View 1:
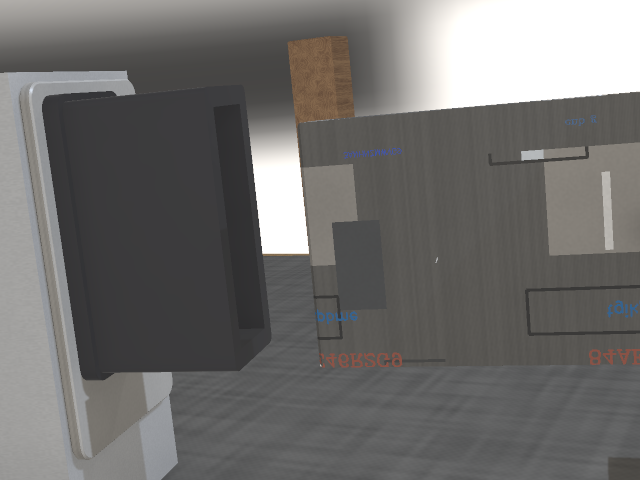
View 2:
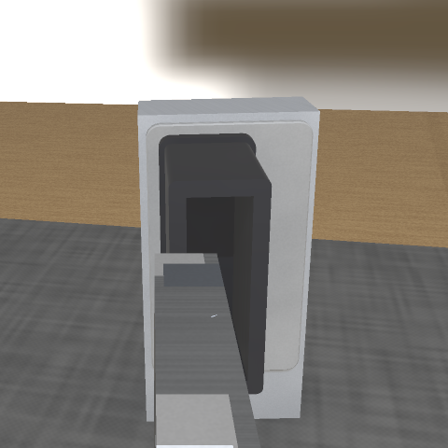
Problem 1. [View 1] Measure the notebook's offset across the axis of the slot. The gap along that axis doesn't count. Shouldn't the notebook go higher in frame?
Yes

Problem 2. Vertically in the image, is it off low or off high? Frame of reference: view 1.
Low

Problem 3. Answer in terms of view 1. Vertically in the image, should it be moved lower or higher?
Higher

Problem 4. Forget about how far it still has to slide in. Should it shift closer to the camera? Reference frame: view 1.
No

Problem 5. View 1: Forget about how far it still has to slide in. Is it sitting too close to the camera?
Yes
